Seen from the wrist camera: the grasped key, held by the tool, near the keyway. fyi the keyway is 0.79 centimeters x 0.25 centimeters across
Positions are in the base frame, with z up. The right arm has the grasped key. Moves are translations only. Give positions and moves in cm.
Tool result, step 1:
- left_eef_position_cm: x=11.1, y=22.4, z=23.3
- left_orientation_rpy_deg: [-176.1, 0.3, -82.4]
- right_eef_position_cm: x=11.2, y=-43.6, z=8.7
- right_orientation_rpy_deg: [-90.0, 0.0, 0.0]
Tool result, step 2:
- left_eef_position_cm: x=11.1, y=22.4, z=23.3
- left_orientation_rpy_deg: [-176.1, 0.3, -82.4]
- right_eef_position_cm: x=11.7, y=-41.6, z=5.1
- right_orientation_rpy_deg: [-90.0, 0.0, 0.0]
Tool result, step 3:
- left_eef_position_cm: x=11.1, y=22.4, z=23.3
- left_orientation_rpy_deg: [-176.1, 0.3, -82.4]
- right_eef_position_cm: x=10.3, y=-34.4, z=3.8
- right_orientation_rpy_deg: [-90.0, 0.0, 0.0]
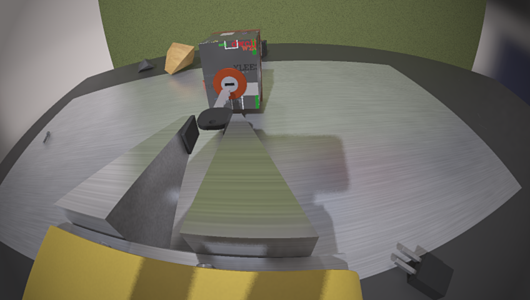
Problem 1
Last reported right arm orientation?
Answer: [-90.0, 0.0, 0.0]
